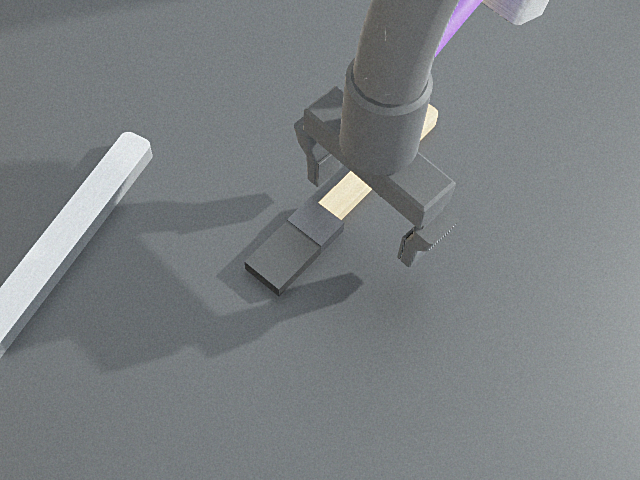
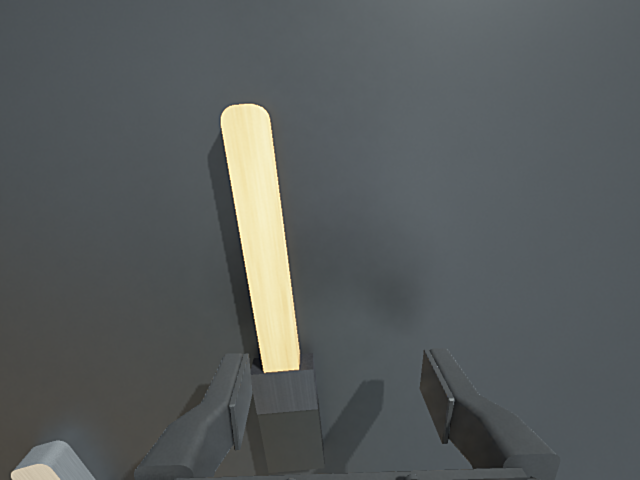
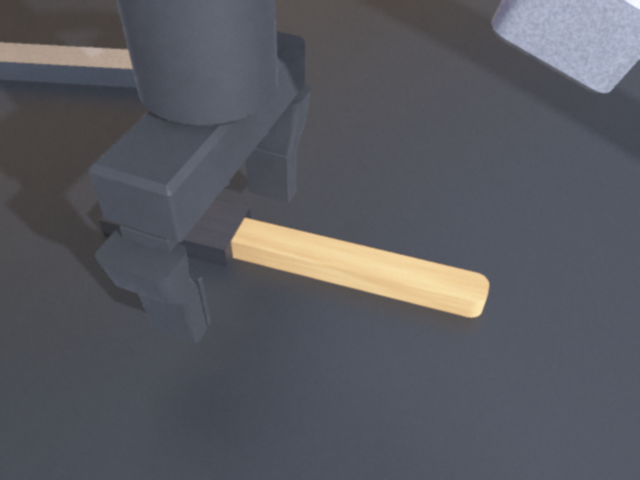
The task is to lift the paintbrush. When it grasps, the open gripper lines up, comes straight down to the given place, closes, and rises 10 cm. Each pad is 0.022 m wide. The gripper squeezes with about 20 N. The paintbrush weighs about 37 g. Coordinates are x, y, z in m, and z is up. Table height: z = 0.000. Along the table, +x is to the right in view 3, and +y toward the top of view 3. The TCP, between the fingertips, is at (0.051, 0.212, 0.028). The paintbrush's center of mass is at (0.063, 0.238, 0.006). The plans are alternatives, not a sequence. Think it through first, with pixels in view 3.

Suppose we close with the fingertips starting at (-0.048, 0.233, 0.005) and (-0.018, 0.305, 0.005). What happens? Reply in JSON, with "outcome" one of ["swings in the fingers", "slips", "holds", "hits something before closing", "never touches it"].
Open fingertips: (46, 250) and (133, 161)
Their height above the table: 0.005 m
Way in: clear.
Between the pads: nothing. They close 0.004 m to the side of it.
Answer: {"outcome": "never touches it"}

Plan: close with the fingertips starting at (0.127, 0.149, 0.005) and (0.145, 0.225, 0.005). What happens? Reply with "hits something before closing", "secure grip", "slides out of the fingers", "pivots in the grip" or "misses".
Open fingertips: (404, 400) and (425, 264)
Their height above the table: 0.005 m
Way in: clear.
The fingers overlap it by 0.007 m from their tips.
Width at the pads: 0.024 m
Once gripped, the pads press on it head-on.
Weight: about 37 g
Center of mass: (263, 243), 0.083 m horizontally from the middle of where it's gripped
The pads can hold that.
Answer: secure grip

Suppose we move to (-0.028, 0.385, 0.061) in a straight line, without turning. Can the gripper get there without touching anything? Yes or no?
Path of the gripper's tip: (231, 251) to (126, 6)
Height above the table: 0.028 m to 0.061 m
Nothing is in the way.
Answer: Yes

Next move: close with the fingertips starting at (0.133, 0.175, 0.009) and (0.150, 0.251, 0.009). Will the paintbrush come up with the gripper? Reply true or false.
Open fingertips: (413, 345) and (431, 224)
Their height above the table: 0.009 m
Way in: clear.
The fingers overlap it by 0.003 m from their tips.
Width at the pads: 0.019 m
Once gripped, the pads press on it head-on.
Weight: about 37 g
Center of mass: (263, 243), 0.083 m horizontally from the middle of where it's gripped
The pads can hold that.
Answer: true
